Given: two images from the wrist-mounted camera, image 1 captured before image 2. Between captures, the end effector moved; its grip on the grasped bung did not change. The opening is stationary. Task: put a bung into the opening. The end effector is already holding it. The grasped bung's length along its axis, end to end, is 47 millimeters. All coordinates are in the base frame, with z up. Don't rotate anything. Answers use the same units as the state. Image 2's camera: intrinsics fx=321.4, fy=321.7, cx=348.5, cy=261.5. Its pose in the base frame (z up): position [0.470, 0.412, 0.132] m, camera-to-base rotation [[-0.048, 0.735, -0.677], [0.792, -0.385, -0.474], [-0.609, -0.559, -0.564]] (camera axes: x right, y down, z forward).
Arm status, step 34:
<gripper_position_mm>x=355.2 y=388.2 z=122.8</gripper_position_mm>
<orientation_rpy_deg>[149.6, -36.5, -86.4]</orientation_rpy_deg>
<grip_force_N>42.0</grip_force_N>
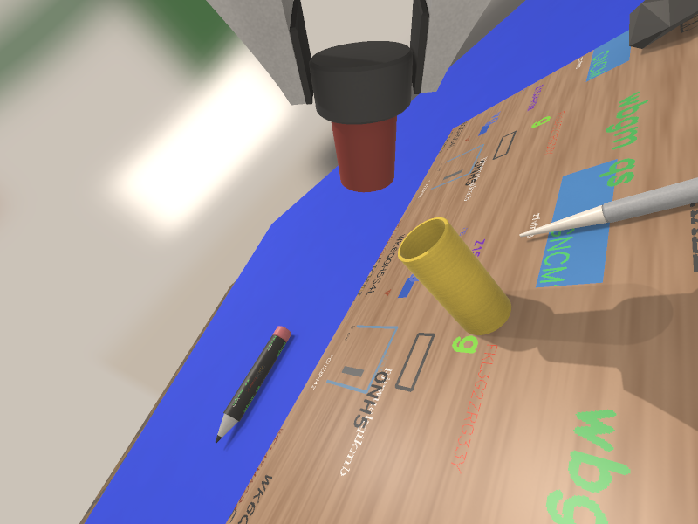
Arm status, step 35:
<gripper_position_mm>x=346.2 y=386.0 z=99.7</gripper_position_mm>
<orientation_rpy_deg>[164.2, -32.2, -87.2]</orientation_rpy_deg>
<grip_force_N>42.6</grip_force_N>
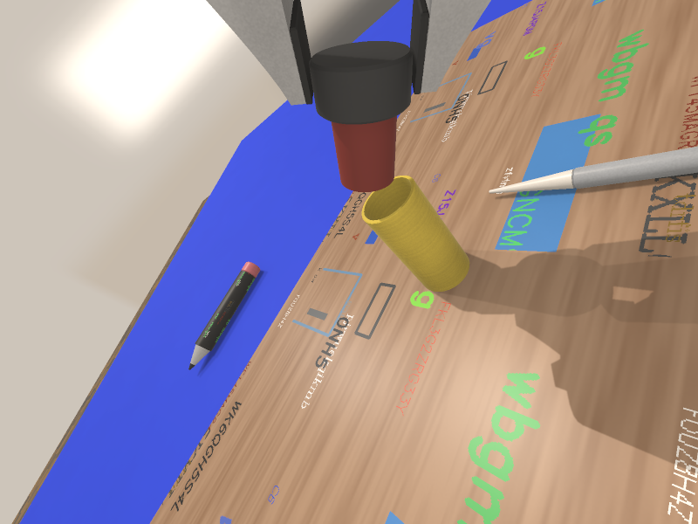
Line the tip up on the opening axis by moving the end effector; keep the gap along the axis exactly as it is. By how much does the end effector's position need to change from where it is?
x=-0.7 y=0.6 z=0.0
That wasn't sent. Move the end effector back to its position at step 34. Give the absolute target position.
x=355.2 y=388.2 z=122.8
